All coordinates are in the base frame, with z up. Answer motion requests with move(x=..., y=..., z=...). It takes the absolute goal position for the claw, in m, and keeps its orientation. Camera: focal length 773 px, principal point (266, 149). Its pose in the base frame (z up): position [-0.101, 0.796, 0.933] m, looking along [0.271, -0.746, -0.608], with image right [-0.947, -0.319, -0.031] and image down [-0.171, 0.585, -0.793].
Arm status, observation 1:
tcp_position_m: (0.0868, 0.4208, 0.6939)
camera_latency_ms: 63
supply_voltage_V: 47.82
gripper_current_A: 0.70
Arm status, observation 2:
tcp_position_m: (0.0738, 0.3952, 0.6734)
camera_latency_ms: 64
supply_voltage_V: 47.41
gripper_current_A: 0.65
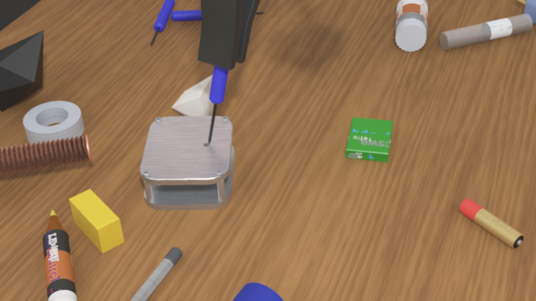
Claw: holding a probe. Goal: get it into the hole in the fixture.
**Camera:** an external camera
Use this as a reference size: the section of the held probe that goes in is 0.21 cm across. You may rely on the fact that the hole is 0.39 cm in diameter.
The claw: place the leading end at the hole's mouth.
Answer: move(x=0.0756, y=0.3960, z=0.6732)
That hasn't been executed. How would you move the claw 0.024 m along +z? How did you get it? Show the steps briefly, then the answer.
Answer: Now at (0.0738, 0.3952, 0.6734)
Move by (0.0000, 0.0000, 0.0240)
x: 0.0738 + 0.0000 = 0.0738
y: 0.3952 + 0.0000 = 0.3952
z: 0.6734 + 0.0240 = 0.6974
Answer: move(x=0.0738, y=0.3952, z=0.6974)
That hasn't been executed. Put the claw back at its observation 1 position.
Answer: move(x=0.0868, y=0.4208, z=0.6939)
